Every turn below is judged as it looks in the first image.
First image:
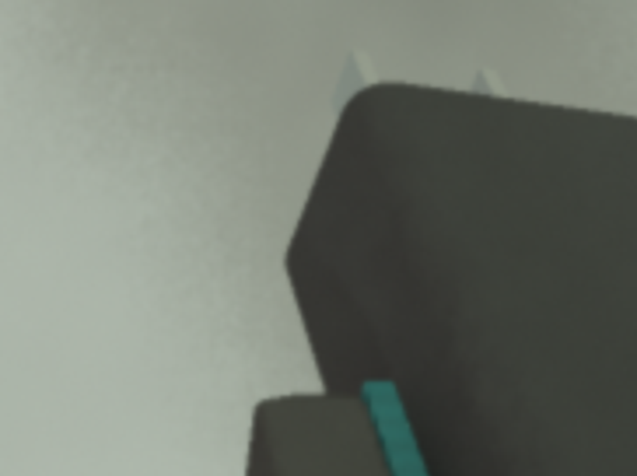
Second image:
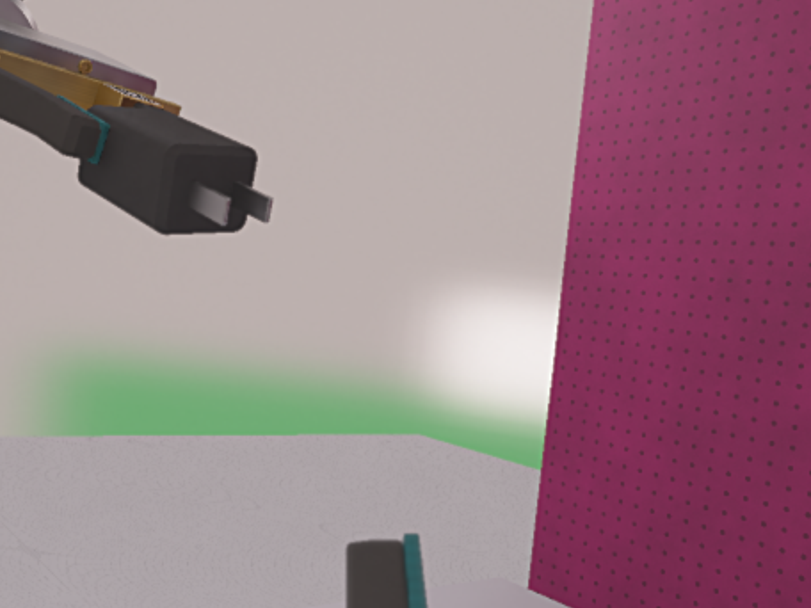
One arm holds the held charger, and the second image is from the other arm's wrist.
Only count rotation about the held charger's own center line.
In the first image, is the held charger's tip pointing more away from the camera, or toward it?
Away
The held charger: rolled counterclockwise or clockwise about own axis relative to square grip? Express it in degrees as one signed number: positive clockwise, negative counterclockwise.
10.3
